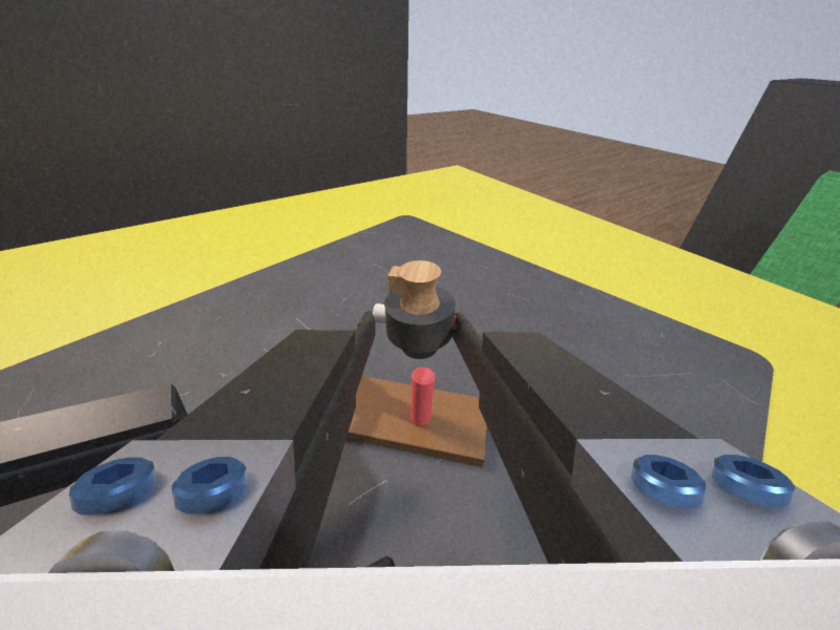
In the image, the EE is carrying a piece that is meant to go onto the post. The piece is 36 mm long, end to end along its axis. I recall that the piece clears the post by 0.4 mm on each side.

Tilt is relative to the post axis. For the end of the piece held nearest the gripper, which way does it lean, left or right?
left
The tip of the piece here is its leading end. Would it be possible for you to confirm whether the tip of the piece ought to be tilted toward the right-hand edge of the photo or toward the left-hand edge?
It ought to be tilted toward the left-hand edge.
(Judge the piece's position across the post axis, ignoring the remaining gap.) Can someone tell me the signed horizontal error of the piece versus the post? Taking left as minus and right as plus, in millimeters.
-2 mm
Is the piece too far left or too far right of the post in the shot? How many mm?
Left, 2 mm
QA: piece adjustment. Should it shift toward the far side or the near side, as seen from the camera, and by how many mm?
Far side, 2 mm
